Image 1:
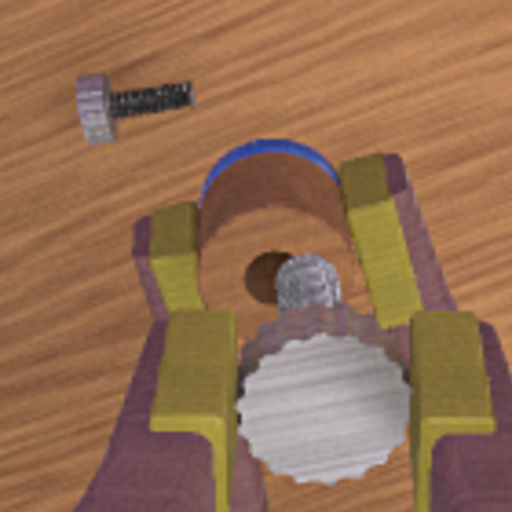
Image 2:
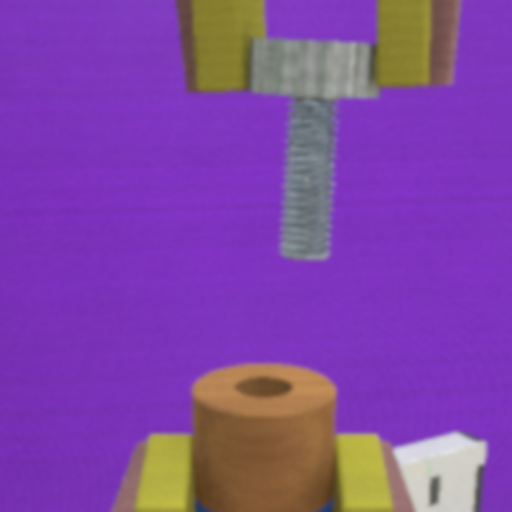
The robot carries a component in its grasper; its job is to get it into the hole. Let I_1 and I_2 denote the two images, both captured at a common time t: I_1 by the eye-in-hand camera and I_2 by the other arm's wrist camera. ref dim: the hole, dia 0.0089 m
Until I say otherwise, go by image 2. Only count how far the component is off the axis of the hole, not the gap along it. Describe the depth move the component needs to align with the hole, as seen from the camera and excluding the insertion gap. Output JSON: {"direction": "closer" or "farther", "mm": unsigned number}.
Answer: {"direction": "closer", "mm": 9.1}
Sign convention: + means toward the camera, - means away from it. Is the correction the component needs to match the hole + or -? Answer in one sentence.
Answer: The correction is +.
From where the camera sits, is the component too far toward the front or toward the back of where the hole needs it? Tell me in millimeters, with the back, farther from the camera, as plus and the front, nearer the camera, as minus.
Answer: +9.1 mm
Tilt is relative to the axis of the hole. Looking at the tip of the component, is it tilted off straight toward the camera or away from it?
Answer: Toward
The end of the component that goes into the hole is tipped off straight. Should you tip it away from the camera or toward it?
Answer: away
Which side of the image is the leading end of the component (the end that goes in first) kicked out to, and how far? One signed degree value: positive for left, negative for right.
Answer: 2°
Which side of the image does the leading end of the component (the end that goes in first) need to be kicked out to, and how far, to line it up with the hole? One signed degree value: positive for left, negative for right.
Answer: -2°
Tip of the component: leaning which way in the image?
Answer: Left
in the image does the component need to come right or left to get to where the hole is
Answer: left
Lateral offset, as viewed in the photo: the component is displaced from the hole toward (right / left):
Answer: Right
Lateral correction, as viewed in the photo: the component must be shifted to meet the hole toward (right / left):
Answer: Left
